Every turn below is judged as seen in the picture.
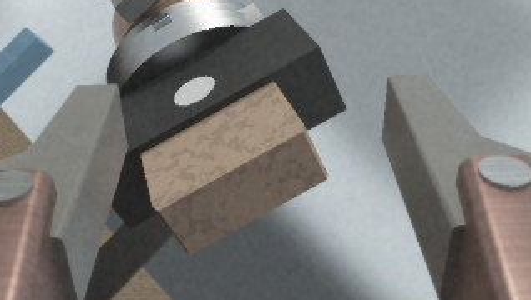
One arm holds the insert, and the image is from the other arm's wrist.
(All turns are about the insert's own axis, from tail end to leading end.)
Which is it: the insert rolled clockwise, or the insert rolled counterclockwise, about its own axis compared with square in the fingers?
clockwise
